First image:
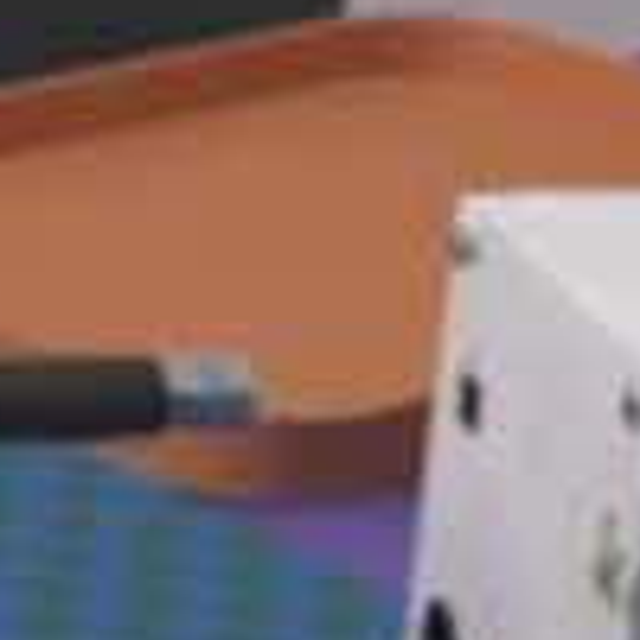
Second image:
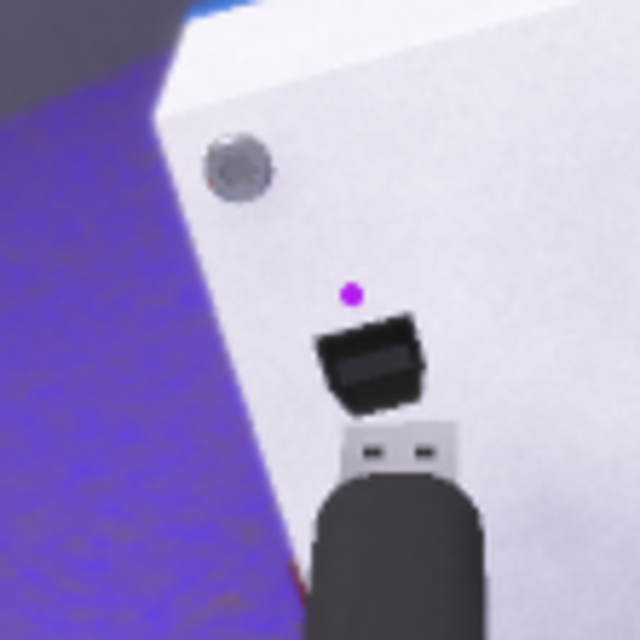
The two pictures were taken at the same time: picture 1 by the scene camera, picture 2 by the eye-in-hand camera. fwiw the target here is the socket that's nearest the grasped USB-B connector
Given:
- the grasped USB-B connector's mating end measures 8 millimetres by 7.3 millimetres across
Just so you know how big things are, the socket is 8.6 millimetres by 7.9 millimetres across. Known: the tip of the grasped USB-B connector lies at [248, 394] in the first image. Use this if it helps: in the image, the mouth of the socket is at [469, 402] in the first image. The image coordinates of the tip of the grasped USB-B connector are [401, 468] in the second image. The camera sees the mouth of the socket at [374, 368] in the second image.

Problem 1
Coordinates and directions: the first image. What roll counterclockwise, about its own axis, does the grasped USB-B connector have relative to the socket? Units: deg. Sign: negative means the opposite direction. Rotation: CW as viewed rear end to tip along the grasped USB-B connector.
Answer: -15

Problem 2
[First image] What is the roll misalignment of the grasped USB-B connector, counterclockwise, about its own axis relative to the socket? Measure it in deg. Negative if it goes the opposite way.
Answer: -15

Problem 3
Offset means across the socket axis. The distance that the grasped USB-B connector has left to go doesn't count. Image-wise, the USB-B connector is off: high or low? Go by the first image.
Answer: High

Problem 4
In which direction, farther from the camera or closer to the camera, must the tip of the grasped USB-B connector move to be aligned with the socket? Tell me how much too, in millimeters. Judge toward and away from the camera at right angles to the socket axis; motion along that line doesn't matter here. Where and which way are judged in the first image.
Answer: 3.7 mm farther

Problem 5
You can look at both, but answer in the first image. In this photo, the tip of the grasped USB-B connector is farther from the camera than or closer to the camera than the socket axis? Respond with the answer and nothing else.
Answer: Closer

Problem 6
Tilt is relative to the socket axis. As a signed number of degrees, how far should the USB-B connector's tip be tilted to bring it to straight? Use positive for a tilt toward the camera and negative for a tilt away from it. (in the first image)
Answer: -2°

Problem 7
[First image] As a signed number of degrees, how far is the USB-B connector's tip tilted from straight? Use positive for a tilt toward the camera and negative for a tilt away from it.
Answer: +2°
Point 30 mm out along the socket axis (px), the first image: [248, 407]
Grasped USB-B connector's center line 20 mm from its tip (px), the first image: [98, 398]
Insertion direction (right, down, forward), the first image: [1.00, -0.02, 0.08]
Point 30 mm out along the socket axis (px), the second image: [374, 508]
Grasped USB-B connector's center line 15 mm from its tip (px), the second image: [398, 559]
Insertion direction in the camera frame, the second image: [-0.02, -0.37, 0.93]
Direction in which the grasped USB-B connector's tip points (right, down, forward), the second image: [0.01, -0.39, 0.92]
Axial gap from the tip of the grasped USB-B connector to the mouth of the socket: 31.1 mm
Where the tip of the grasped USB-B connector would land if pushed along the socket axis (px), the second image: [397, 327]
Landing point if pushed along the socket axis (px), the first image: [480, 389]
